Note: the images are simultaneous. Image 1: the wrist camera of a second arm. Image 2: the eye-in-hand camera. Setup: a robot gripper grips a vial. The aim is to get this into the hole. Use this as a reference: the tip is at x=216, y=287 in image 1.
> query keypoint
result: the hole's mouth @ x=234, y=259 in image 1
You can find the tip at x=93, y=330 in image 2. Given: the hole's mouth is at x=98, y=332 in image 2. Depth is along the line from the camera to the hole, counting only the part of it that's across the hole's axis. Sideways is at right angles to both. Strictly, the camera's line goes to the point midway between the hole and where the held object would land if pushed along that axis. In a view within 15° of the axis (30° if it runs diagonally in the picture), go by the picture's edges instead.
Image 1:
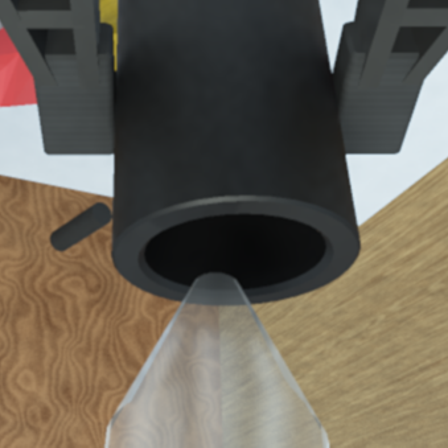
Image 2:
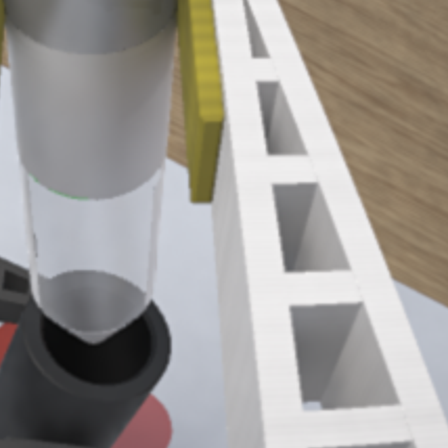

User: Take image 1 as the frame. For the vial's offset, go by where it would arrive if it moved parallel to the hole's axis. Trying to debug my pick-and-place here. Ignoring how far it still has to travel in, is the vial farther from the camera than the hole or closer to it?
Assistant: Closer
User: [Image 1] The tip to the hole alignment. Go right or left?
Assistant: Right
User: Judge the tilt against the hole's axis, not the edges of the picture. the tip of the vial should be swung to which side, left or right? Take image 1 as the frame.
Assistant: left
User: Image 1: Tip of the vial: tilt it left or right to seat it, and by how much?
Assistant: Left by 2.4°
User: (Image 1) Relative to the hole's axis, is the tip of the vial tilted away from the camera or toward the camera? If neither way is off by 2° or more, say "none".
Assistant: Away
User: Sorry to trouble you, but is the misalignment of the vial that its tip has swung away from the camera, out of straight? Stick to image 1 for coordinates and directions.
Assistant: Yes
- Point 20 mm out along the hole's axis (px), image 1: x=246, y=431
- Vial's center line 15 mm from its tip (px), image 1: x=215, y=405
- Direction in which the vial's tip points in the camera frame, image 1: [0.08, -0.64, 0.76]
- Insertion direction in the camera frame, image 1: [0.01, -0.82, 0.57]
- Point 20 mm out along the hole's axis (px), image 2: x=129, y=277
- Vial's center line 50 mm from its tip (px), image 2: x=92, y=171
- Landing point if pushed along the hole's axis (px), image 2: x=87, y=341
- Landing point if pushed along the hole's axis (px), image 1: x=214, y=252
